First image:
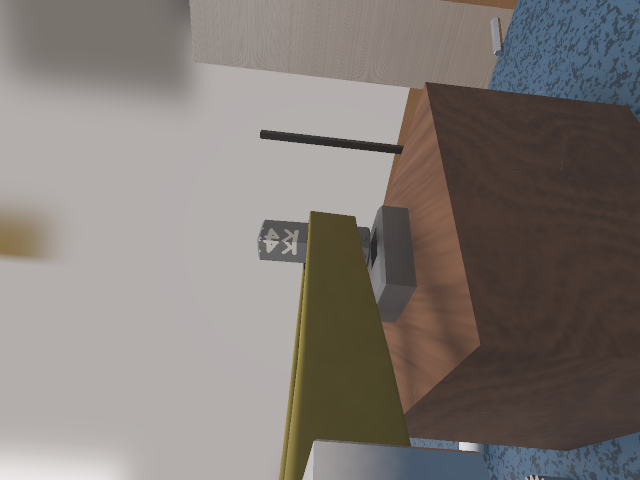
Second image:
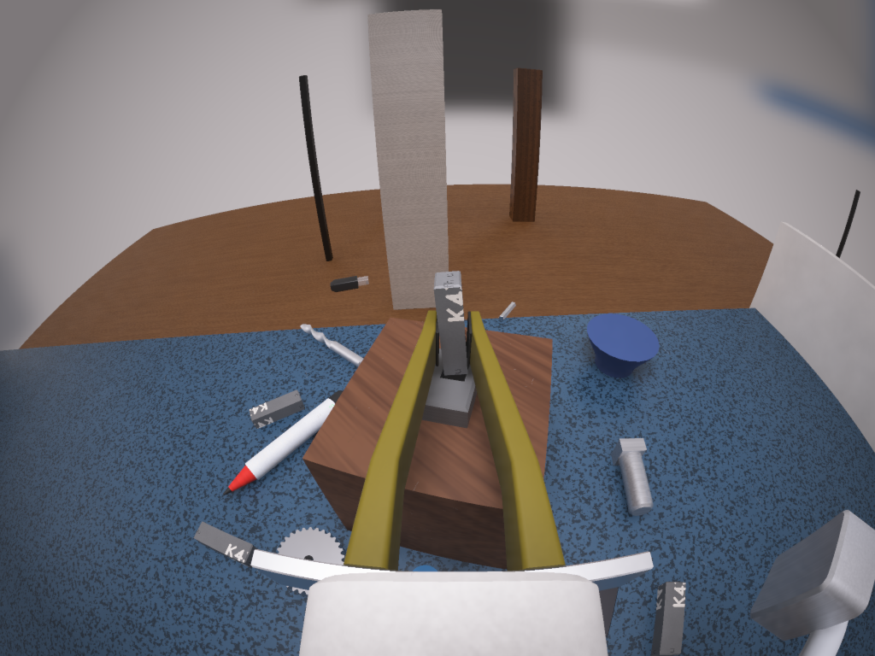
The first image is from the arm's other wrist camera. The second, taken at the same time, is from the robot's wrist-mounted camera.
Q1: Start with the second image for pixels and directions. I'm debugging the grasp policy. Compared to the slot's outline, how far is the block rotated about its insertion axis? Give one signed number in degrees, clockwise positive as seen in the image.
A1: -14°
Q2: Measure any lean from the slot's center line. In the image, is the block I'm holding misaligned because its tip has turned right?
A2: Yes
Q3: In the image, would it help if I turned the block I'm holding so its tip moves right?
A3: No
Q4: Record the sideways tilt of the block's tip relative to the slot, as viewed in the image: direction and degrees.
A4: Right, 4°
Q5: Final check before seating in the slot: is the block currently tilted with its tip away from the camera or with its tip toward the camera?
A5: It is tilted with its tip 2° toward the camera.
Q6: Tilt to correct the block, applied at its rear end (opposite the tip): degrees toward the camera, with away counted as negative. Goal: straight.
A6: 2°
